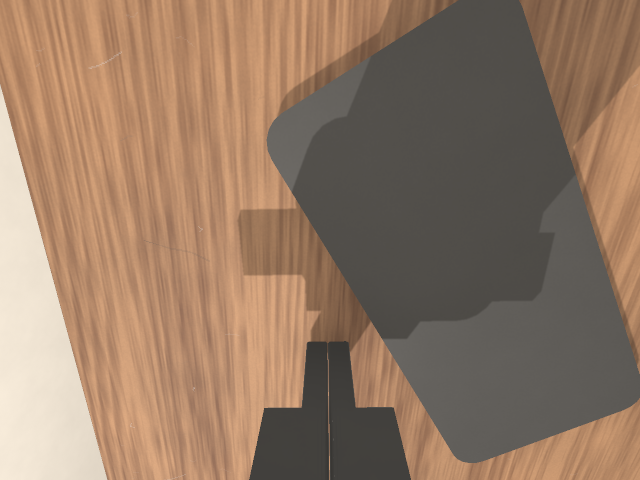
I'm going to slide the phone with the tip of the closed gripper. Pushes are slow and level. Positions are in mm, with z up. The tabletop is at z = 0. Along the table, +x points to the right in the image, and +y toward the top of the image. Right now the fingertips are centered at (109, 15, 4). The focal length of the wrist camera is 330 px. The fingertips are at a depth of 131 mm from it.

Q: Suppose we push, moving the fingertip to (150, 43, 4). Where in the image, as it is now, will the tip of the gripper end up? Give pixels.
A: (438, 291)

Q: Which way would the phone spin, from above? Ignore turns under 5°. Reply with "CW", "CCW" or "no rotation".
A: no rotation
